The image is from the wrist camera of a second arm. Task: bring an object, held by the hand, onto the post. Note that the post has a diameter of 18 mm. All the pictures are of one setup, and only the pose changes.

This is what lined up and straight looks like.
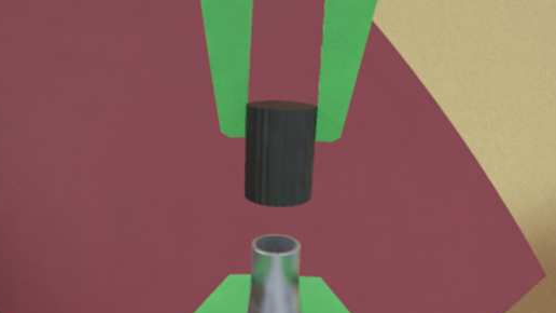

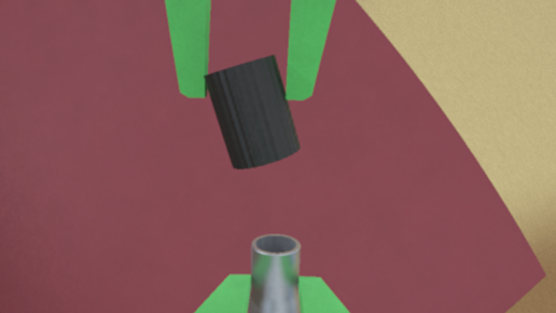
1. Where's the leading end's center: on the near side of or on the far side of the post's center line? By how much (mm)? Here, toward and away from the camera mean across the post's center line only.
Near side, 3 mm
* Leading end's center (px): (266, 156)
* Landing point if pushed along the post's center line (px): (263, 247)
